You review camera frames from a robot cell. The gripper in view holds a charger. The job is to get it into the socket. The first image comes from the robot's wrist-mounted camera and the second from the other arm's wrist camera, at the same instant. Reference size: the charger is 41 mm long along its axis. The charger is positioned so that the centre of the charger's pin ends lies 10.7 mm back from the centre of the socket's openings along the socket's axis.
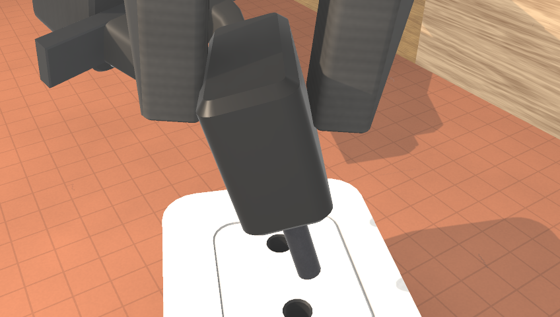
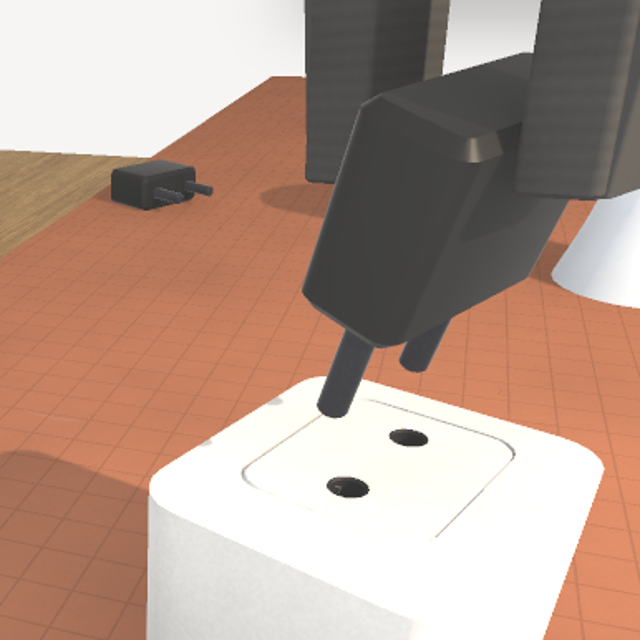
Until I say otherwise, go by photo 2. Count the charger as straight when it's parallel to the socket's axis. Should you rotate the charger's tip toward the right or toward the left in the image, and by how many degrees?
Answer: Toward the right, 11°
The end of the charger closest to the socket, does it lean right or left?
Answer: It leans left.
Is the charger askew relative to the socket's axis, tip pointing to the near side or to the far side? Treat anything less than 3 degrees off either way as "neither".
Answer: far side
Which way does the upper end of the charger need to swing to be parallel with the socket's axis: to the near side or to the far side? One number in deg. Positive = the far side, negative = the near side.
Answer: 10
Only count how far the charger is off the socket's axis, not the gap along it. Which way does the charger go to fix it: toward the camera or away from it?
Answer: Toward the camera, 2 mm.
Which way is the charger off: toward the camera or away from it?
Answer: Away from the camera, 2 mm.
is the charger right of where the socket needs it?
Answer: no
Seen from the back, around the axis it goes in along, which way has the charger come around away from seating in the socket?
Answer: Clockwise
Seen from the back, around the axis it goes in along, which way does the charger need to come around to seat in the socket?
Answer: Counterclockwise
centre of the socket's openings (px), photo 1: (287, 274)
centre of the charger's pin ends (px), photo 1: (305, 238)
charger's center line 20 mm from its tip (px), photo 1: (279, 157)
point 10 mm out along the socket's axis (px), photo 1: (288, 240)
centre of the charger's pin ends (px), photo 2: (373, 387)
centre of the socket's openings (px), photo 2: (379, 461)
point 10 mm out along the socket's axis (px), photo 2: (391, 400)
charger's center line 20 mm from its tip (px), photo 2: (427, 262)
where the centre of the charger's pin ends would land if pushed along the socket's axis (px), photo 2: (361, 452)
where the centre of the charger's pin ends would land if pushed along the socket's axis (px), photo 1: (303, 275)
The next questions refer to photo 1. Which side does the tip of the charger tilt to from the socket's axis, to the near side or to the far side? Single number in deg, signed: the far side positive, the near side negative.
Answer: -2
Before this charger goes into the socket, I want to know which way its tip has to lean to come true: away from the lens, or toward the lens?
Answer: Away from the lens
